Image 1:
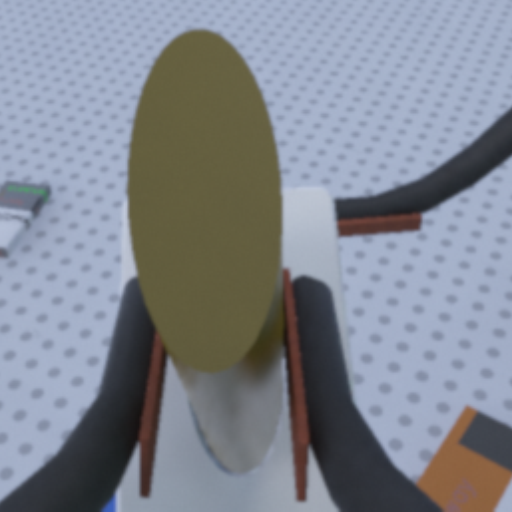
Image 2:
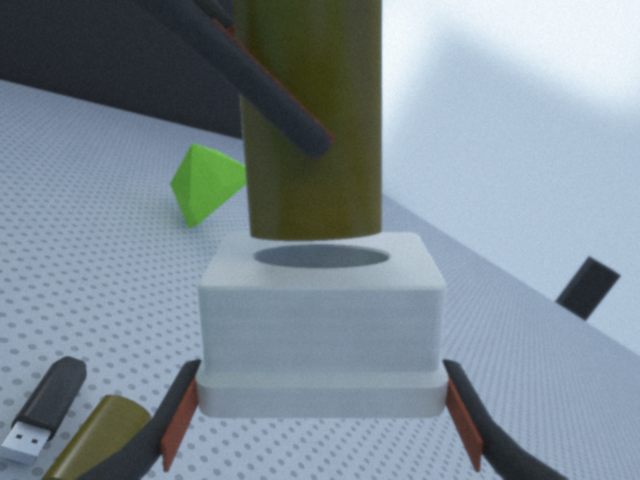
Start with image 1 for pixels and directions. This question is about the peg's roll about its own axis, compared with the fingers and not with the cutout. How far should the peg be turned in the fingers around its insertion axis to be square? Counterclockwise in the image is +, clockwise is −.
-4.6°
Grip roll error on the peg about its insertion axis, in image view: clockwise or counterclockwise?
counterclockwise
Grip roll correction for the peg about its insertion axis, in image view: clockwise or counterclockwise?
clockwise
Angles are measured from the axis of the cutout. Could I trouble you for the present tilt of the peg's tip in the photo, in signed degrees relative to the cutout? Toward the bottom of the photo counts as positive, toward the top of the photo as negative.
-1.9°
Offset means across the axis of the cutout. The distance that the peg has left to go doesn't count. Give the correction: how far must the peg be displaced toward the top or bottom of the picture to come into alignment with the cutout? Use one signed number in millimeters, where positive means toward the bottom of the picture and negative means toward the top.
-1.0 mm
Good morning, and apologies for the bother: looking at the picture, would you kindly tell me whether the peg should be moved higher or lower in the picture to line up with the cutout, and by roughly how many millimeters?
Higher, by 1.0 mm
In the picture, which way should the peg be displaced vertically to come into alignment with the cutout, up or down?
Up
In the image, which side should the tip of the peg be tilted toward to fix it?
Left
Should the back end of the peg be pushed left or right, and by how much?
Right, 3.3°
